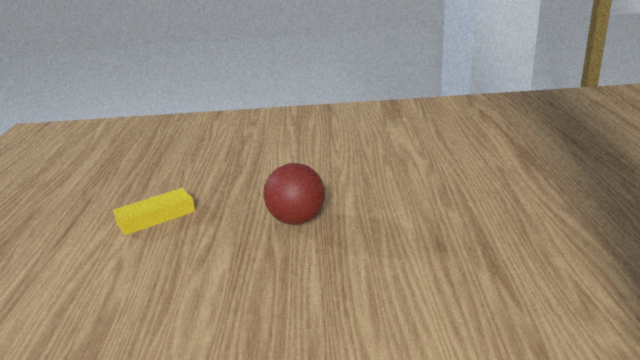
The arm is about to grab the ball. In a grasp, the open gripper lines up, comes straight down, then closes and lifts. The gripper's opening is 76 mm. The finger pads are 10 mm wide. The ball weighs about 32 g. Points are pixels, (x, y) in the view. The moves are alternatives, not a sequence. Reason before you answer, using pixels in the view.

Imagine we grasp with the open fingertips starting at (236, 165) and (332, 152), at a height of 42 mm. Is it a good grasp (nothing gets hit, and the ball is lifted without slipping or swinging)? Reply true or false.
Way in: clear.
Between the pads: nothing. They close 7 mm to the side of it.
Answer: false

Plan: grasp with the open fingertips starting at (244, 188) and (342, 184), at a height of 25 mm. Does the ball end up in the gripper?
Way in: clear.
The fingers overlap it by 21 mm from their tips.
Width at the pads: 44 mm
Once gripped, the pads press on it about 15° from head-on.
Weight: about 32 g
Center of mass: (294, 193), 10 mm horizontally from the middle of where it's gripped
The pads can hold that.
Answer: Yes
